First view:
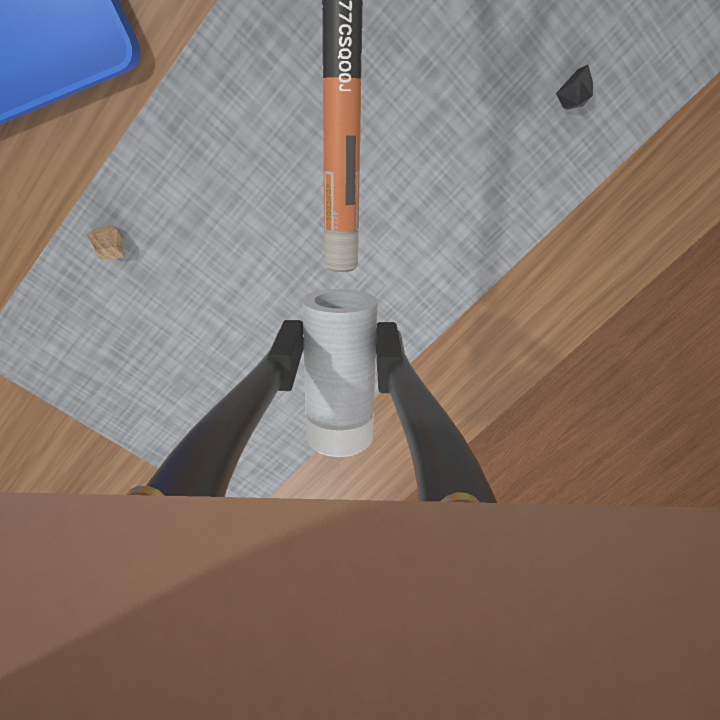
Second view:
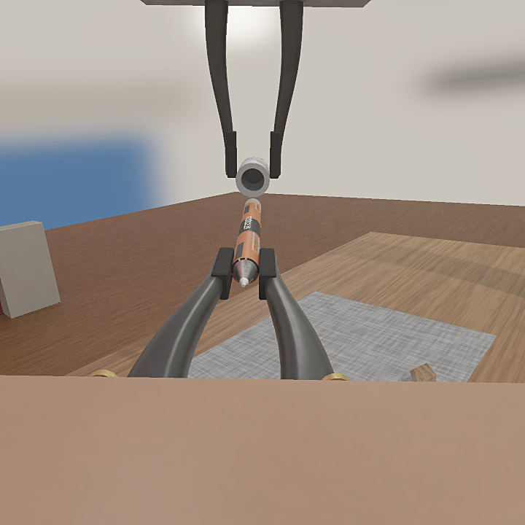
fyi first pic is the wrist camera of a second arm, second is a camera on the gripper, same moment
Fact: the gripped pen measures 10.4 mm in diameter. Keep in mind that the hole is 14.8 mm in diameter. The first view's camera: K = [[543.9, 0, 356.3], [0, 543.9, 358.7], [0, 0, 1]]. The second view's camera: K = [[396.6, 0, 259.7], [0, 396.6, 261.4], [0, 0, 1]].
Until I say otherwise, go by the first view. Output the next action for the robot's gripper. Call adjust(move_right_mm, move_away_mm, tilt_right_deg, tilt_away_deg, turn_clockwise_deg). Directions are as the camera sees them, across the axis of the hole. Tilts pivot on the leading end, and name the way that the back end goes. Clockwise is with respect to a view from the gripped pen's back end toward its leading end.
adjust(-0.3, -15.5, 0, 0, 0)
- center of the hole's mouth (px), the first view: [340, 300]
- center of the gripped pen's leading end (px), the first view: [341, 268]
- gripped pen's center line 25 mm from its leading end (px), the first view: [341, 184]
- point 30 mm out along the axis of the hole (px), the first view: [340, 191]
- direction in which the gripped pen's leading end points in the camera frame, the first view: [-0.02, 0.91, 0.42]
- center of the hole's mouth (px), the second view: [252, 180]
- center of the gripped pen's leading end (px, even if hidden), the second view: [252, 206]
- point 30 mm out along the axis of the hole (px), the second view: [251, 188]
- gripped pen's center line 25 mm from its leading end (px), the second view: [251, 215]
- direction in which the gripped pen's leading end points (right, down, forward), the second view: [0.01, -0.34, 0.94]
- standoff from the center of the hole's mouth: 5.1 mm
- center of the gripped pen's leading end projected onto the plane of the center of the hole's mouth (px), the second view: [253, 204]
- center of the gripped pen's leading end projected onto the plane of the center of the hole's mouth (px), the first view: [341, 284]
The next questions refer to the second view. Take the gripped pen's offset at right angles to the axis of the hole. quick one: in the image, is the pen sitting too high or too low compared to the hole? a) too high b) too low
b
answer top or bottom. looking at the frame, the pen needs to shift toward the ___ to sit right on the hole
top
